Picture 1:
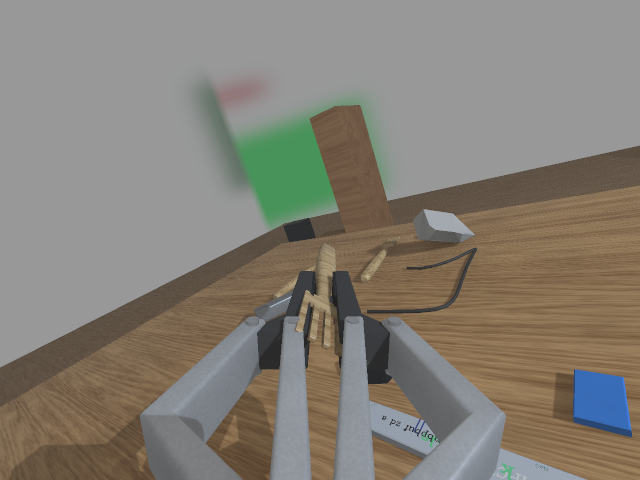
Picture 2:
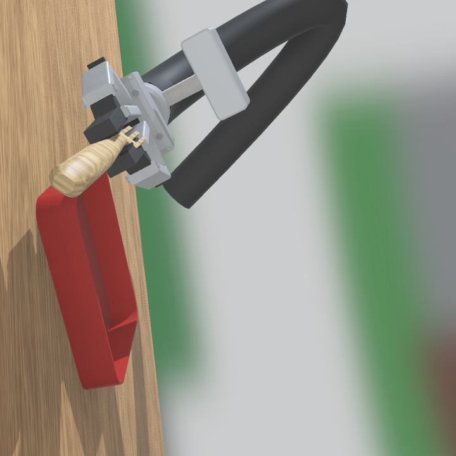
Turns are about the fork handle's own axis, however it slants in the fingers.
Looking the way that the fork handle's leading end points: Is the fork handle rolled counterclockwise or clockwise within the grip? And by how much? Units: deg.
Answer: Clockwise, 28°

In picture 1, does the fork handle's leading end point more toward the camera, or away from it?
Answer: Away
